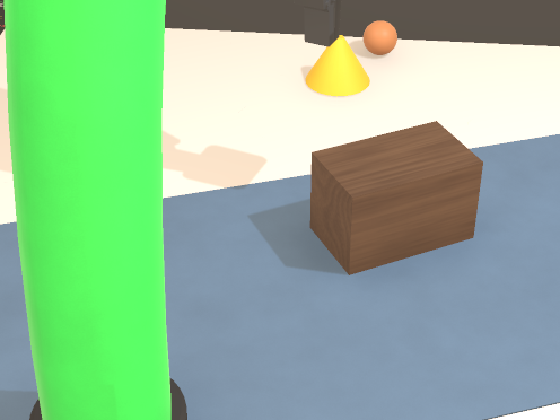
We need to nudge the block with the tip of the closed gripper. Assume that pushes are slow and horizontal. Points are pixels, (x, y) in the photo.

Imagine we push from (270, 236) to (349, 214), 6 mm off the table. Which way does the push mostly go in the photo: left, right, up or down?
right

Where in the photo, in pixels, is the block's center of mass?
(394, 195)

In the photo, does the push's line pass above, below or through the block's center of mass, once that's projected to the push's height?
Above it

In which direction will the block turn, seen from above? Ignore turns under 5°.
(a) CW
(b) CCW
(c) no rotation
a
